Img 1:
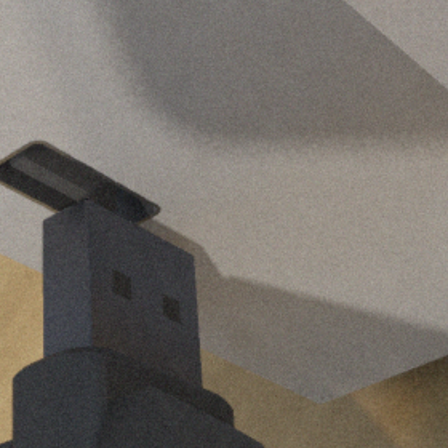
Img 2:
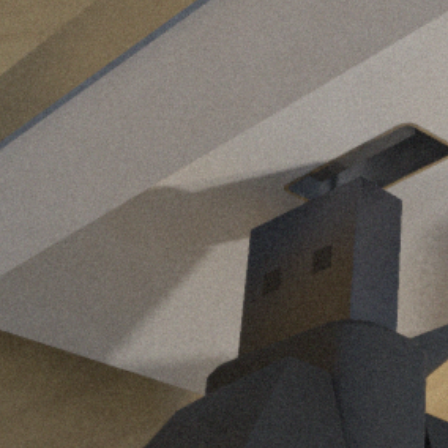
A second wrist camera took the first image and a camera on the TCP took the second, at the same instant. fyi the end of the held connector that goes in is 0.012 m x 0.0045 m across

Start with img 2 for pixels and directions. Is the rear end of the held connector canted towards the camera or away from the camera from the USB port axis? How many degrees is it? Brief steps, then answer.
If it were straight, the held connector would be seen about 61° from end-on
It's seen about 60° from end-on
Its rear end leans 61 - 60 = 1° towards the camera, so its tip points away from the camera
Final answer: towards, 1 deg
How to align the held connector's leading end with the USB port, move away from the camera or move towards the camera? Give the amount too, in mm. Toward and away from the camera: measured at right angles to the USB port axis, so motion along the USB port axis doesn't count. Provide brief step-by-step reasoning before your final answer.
Img 2: tip at (324, 213), USB port at (368, 169)
Img 1: tip at (120, 236), USB port at (75, 191)
Let g be the gap along the axis, d the offset away from img 2's camera, and s the offset to the right in img 2
s ≈ -3.2 mm
In img 2 it looks 3.2 mm out along the axis: 0.86 g + 0.51 d + 0.01 s = 3.2
In img 1 it looks 3.0 mm across the axis (right is positive): 1.0 d + 0.08 s = 3.0
Solving: g = 1.8 mm, d = 3.3 mm
Final answer: towards, 3.3 mm
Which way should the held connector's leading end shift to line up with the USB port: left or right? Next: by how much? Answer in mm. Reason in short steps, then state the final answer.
Tip at (324, 213), USB port at (368, 169)
Gap along the axis ≈ 1.8 mm
Pushed straight in, it lands at (324, 191)
Its miss has a component of 43.5 px left
Scale that way ≈ 13.61 px/mm
Offset = 43.5 / 13.61 = 3.2 mm
Final answer: right, 3.2 mm
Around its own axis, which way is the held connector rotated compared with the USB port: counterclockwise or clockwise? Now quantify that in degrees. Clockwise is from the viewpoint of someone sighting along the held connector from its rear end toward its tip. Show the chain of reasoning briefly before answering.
Across its tip, its midline runs from (302, 201) to (346, 225)
Matched to the USB port, that would run from (302, 201) to (346, 225)
So it's rolled about 0°
Final answer: 0 deg
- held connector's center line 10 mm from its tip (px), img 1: (125, 363)
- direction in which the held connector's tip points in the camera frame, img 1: [-0.04, -0.90, 0.43]
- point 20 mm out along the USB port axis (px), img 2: (368, 432)
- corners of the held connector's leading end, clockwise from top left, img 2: (248, 227), (360, 173), (404, 198), (292, 249)
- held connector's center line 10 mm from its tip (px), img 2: (315, 336)
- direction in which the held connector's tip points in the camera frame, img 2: [0.06, -0.89, 0.45]
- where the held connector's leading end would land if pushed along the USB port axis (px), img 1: (118, 215)
